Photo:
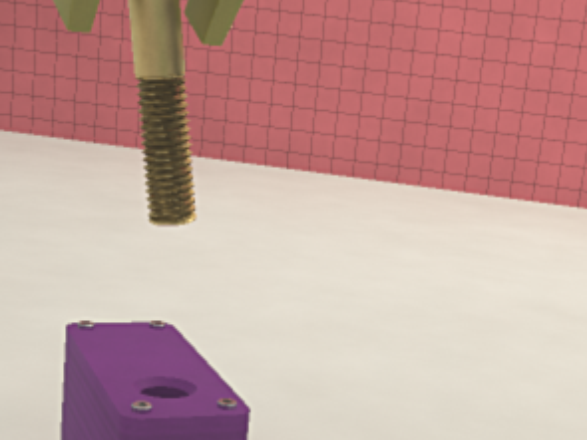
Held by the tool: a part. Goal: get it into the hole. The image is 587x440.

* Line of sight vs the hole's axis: 71°
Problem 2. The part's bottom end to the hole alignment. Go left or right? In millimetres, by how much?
Right, 1 mm
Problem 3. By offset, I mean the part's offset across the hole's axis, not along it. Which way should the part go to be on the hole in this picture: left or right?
right
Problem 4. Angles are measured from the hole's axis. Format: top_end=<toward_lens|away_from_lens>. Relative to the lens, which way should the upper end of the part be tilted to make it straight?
top_end=away_from_lens
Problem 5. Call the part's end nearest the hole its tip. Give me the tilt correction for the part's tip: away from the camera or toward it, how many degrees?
Toward the camera, 4°
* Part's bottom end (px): (172, 220)
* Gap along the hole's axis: 42 mm
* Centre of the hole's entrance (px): (164, 387)
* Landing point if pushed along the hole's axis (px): (160, 384)
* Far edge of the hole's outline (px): (165, 379)
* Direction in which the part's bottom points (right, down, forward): [0.02, 0.94, 0.34]
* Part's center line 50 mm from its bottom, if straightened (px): (188, 8)
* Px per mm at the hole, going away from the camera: 1.3
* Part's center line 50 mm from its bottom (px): (154, 7)
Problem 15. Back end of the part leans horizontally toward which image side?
Left
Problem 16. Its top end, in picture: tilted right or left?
left
